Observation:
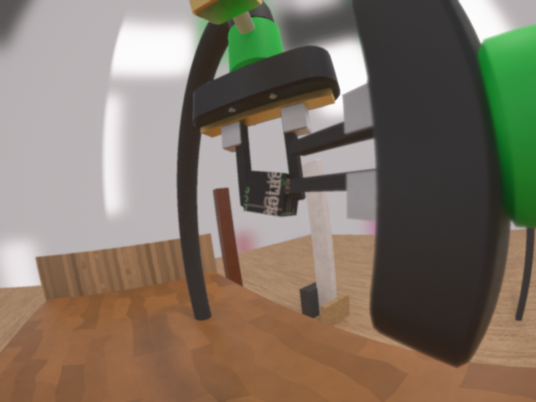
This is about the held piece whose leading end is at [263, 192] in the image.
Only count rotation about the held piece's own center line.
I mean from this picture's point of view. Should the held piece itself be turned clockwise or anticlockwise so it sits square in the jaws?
anticlockwise
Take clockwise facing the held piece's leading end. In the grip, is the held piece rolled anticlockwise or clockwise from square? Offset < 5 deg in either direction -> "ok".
clockwise
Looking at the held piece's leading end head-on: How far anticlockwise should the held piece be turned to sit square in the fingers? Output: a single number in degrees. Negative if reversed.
14
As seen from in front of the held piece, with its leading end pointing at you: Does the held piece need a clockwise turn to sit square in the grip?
no
